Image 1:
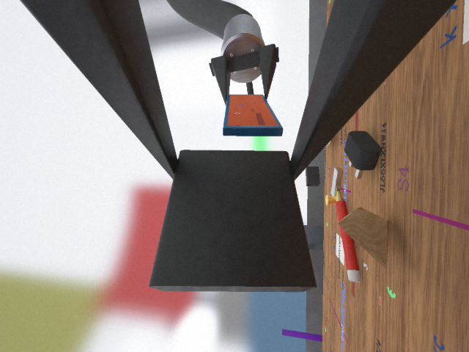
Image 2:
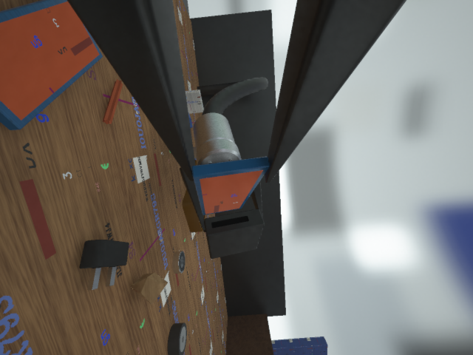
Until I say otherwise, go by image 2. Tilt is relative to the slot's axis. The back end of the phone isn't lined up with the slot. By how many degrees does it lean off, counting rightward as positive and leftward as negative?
+4°

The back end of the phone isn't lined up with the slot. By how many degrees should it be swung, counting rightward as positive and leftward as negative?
-4°

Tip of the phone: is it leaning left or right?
Left.

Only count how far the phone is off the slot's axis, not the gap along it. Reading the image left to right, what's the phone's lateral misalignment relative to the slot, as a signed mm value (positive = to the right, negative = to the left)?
-10.9 mm

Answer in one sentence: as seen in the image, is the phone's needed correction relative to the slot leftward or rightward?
Its needed correction is rightward.

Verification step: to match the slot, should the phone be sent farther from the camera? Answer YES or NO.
NO

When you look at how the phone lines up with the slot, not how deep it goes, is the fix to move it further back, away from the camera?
No

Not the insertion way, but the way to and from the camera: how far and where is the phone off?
4.6 mm too far from the camera

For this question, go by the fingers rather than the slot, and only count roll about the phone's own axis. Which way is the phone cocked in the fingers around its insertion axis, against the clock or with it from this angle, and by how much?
Against the clock, 12°

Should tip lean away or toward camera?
toward

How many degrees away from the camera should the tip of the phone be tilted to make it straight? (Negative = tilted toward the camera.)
-20°
